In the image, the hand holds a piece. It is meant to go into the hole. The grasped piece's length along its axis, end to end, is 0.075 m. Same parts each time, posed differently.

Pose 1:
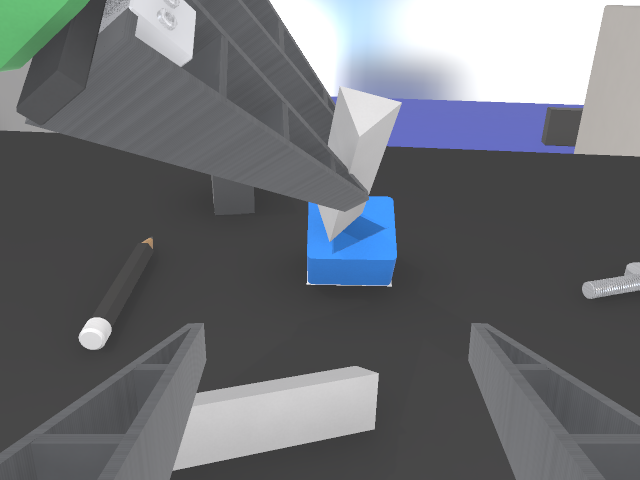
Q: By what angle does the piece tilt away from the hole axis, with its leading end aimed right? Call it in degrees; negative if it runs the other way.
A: -6
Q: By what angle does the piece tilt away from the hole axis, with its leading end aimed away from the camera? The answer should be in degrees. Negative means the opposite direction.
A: 6
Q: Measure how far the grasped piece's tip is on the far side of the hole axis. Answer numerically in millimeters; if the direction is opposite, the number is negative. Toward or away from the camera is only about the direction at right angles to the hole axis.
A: 2.2
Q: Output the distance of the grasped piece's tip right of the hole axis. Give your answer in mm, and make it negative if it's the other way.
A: -7.2
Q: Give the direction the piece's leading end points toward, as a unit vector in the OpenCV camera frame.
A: [-0.11, 0.45, 0.88]
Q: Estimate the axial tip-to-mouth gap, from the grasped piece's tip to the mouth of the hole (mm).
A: 2.3 mm

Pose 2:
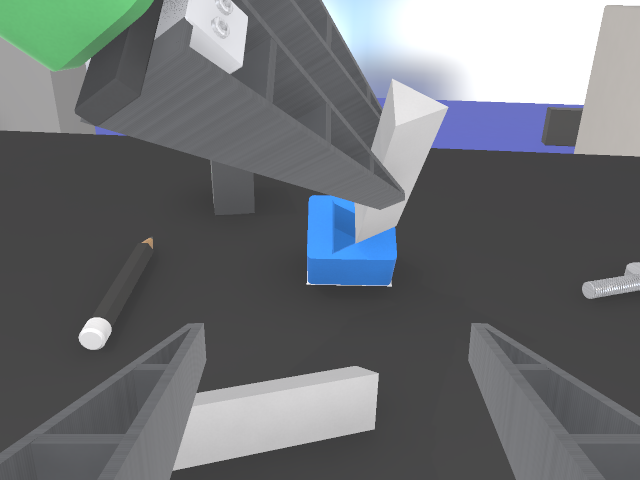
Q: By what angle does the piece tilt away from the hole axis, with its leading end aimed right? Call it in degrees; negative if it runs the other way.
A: -7
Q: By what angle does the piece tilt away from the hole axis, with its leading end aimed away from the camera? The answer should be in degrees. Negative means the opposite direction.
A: 1
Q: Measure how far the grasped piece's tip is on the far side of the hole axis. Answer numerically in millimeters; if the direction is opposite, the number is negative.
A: 1.3
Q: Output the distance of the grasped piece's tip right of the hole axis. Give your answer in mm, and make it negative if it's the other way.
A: 7.6
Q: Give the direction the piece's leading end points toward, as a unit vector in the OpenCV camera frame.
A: [-0.12, 0.51, 0.85]
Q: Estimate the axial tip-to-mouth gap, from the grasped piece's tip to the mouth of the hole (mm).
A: 1.8 mm

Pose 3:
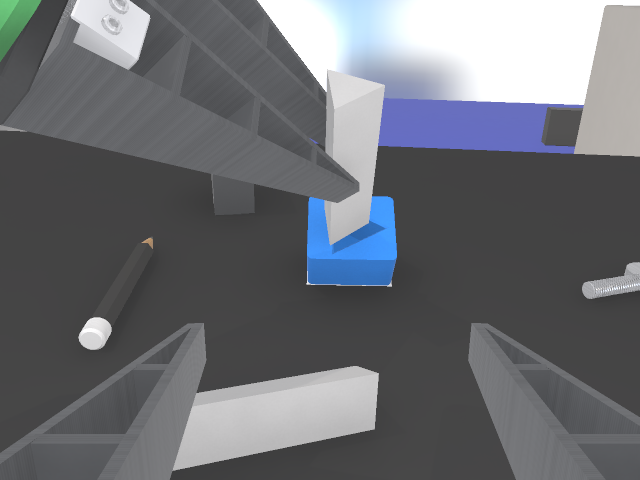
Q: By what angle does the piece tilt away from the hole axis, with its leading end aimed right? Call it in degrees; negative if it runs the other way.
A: 1
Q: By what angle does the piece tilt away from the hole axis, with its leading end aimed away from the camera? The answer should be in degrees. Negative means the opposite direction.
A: -4
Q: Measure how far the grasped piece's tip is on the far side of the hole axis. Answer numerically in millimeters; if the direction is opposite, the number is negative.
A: -0.9
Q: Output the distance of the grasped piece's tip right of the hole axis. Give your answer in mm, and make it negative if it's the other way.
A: -4.7
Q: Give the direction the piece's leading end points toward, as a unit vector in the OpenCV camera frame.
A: [-0.01, 0.60, 0.80]
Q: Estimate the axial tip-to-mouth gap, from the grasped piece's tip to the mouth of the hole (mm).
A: 1.7 mm

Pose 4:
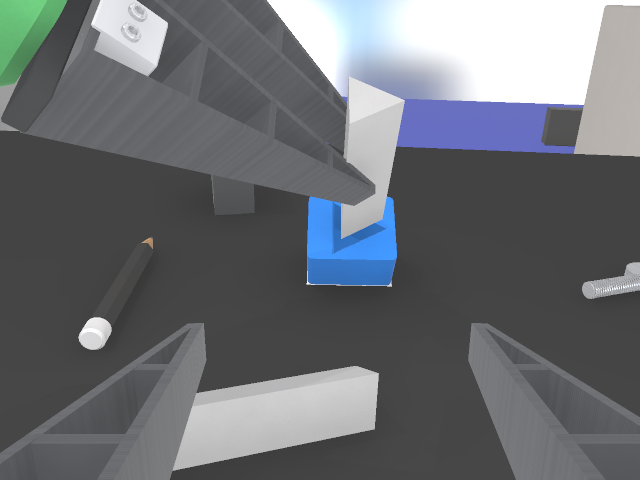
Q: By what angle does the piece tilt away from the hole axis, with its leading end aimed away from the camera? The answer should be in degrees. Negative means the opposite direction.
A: 3
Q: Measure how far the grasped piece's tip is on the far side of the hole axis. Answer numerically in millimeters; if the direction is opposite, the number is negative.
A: 3.9
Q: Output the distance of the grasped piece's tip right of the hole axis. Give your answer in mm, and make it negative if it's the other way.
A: 1.1
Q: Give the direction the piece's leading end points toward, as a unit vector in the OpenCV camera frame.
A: [-0.01, 0.50, 0.86]
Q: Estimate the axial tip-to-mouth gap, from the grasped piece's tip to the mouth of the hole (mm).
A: 0.8 mm

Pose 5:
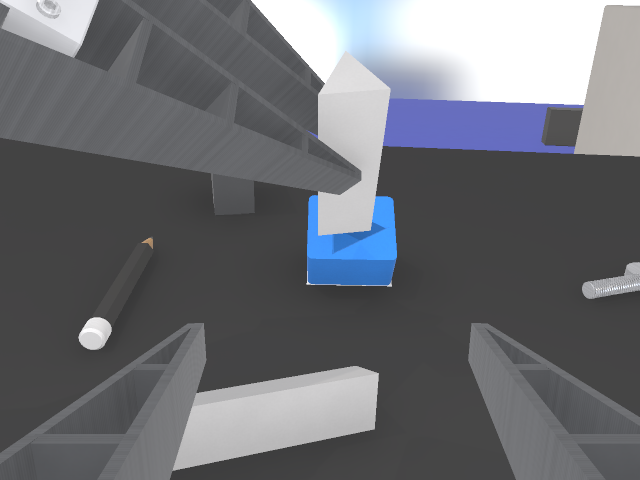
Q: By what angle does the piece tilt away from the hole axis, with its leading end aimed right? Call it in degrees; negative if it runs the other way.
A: 0
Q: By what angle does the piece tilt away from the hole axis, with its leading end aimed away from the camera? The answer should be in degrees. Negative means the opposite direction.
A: 0
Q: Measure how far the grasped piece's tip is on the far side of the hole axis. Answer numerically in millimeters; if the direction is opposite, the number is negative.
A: -10.1
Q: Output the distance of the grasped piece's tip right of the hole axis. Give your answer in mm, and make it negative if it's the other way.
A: -4.2
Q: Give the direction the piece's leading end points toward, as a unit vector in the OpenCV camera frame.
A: [0.00, 0.55, 0.84]
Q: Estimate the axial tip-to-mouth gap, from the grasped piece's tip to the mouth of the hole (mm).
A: 18.2 mm

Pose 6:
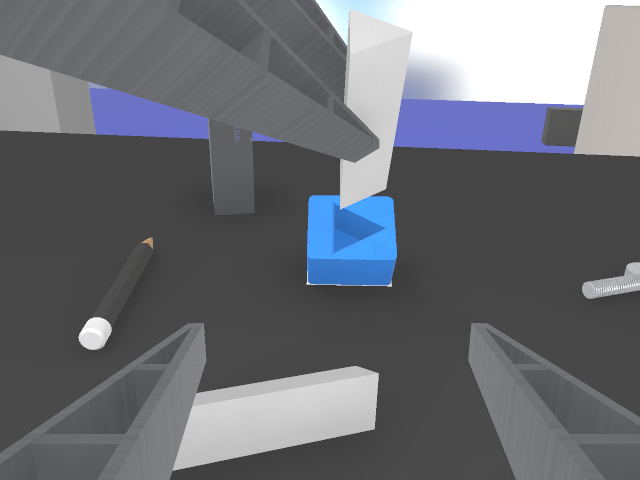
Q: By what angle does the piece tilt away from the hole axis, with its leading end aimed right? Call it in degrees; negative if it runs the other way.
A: 0
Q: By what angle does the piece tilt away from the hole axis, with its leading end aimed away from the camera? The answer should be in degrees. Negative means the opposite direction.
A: 0
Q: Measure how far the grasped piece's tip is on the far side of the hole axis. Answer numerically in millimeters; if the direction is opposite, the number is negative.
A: 0.0
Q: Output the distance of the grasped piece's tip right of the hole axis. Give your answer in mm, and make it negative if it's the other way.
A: 0.0
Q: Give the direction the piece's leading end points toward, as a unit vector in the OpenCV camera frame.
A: [-0.01, 0.55, 0.84]
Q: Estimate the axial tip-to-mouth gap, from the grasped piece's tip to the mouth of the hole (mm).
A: 27.5 mm

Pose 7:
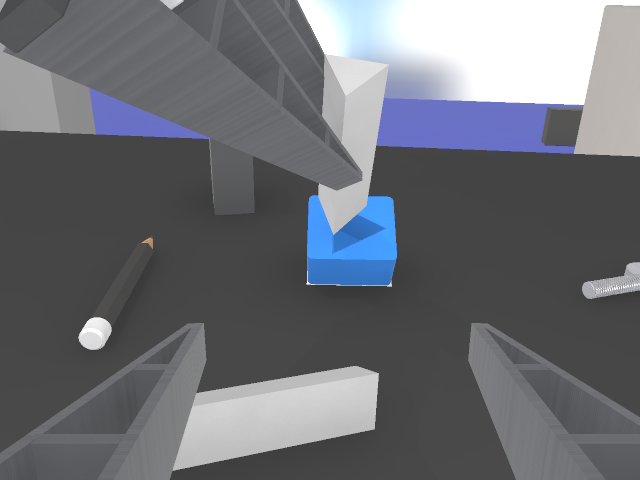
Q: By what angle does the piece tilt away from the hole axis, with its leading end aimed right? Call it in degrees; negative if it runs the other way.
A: -1
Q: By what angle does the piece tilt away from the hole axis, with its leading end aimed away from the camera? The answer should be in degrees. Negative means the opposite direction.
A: -2
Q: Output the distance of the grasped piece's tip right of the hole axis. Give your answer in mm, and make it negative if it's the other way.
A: -5.9
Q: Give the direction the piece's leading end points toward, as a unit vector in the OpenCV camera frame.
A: [-0.03, 0.57, 0.82]
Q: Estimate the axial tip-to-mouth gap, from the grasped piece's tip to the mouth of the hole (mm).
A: 10.5 mm

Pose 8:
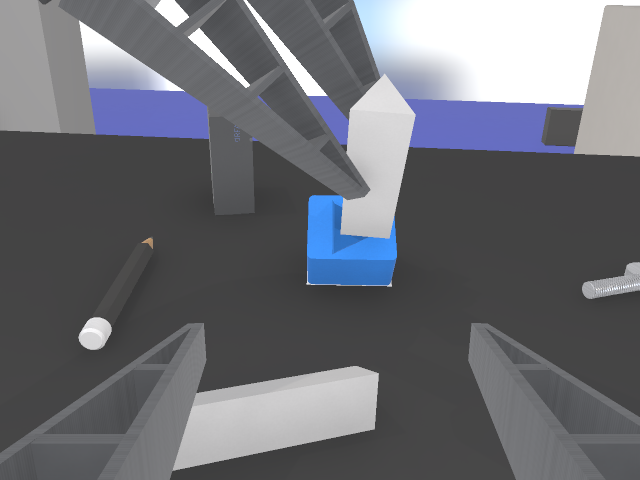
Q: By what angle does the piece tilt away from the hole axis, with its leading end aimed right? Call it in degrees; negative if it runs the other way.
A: 0
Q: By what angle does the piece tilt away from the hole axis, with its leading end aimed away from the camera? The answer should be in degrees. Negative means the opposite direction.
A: 0
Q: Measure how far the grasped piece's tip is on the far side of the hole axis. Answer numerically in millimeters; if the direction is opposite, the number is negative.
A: 0.9
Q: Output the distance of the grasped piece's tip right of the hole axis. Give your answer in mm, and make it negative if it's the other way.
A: 6.2
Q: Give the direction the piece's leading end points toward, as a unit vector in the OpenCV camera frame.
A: [-0.01, 0.54, 0.84]
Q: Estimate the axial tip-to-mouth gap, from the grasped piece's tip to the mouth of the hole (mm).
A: 1.3 mm
